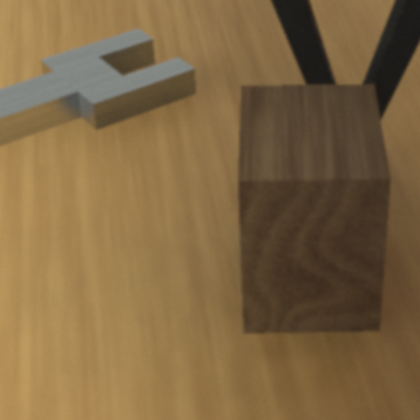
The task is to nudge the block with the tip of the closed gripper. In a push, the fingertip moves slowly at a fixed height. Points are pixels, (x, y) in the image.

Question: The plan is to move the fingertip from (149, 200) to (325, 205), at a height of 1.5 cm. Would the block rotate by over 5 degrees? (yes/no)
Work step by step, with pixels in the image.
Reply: In the image, it goes mostly right.
The center of mass is at (309, 207). Projected to the push's height, it's at (309, 242).
The push's line passes above the center of mass.
Pushing right, above the center of mass, turns it clockwise.
Answer: yes
